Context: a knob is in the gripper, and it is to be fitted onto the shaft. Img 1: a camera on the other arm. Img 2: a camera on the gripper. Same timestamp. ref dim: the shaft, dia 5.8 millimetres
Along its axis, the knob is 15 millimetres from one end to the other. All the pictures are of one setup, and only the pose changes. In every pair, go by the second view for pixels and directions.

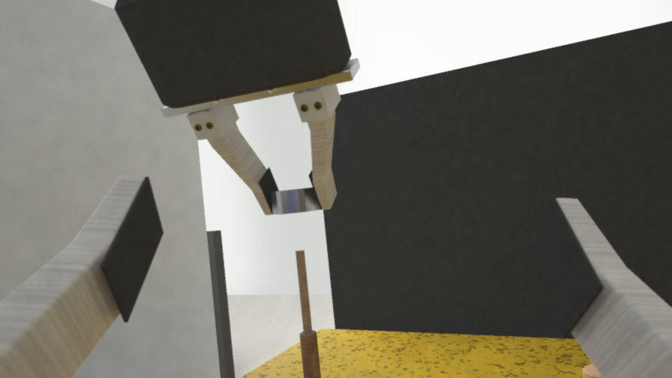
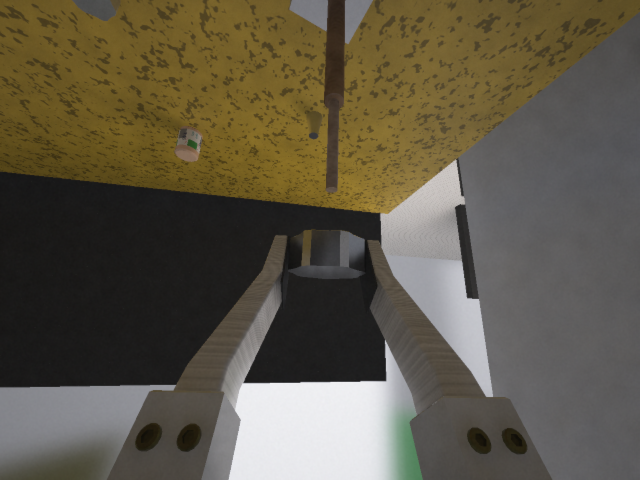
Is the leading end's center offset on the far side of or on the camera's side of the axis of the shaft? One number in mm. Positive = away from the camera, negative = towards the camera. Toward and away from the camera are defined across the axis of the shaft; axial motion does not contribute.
+3.1
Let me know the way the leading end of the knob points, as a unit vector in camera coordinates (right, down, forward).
[0.04, -0.95, 0.31]
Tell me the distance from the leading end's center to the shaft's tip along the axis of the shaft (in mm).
25.4 mm

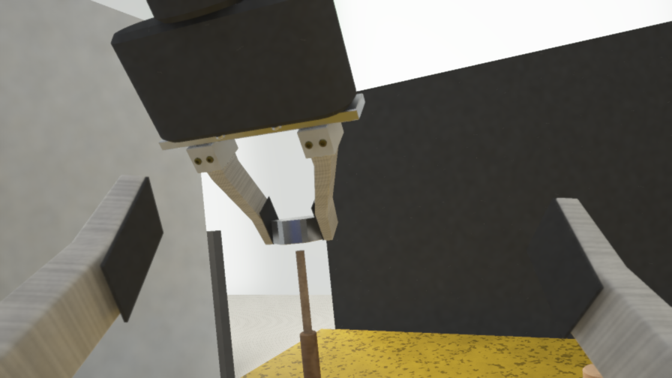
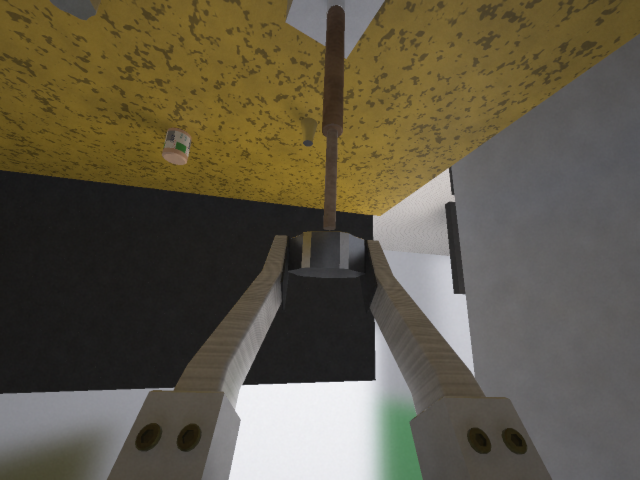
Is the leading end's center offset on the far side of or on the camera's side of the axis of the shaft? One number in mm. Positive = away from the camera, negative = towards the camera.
+0.9
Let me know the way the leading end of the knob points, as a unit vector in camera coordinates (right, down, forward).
[0.04, -0.96, 0.27]
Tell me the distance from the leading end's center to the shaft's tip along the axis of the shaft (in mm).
6.4 mm
